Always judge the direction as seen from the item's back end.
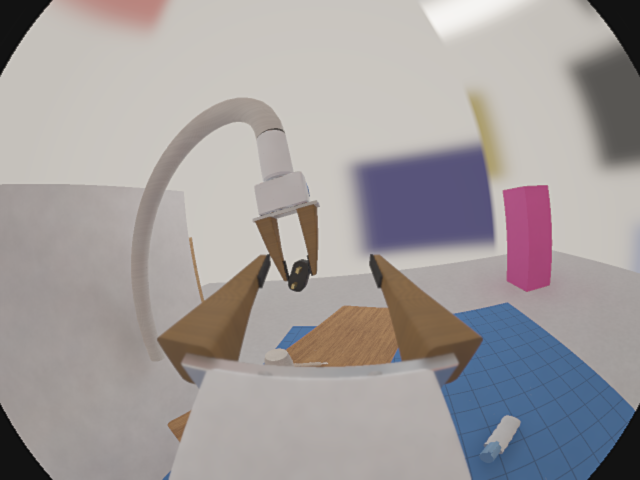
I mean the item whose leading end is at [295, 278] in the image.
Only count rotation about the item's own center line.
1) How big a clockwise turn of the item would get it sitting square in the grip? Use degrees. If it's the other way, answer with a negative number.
+31
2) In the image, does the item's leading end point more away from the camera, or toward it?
Toward
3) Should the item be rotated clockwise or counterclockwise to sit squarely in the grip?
Clockwise
